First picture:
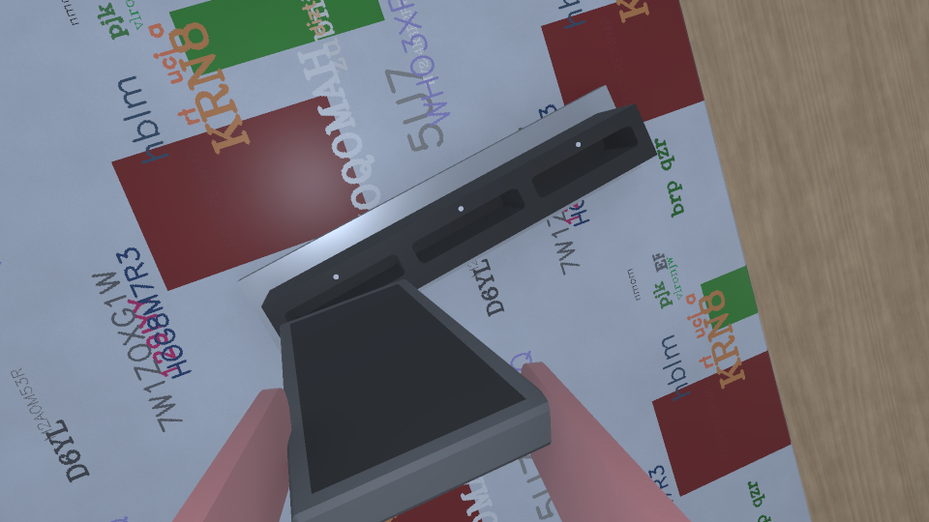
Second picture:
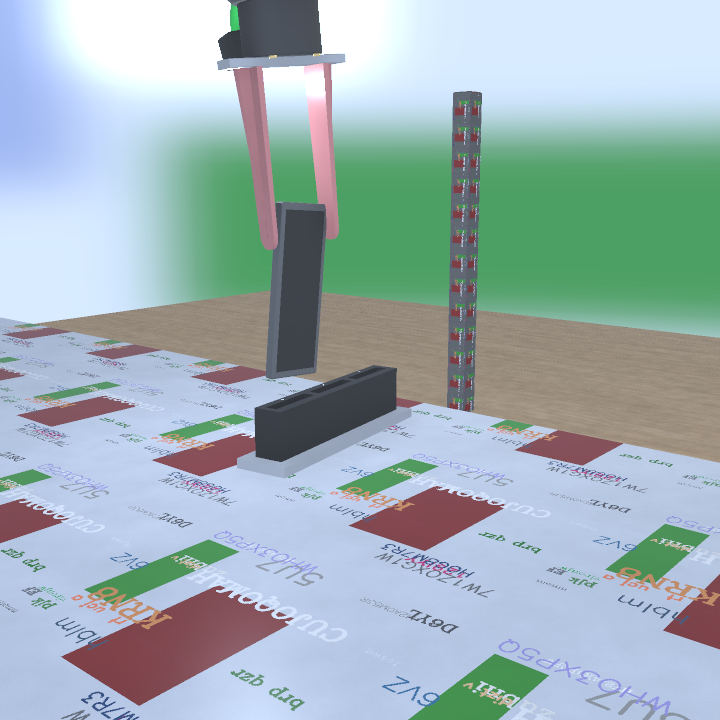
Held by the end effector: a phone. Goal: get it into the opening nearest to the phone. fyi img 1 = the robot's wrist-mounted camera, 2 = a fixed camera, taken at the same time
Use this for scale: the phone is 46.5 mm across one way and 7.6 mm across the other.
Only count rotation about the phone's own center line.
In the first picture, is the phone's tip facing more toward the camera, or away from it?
away
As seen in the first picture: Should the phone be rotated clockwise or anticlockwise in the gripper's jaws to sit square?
clockwise
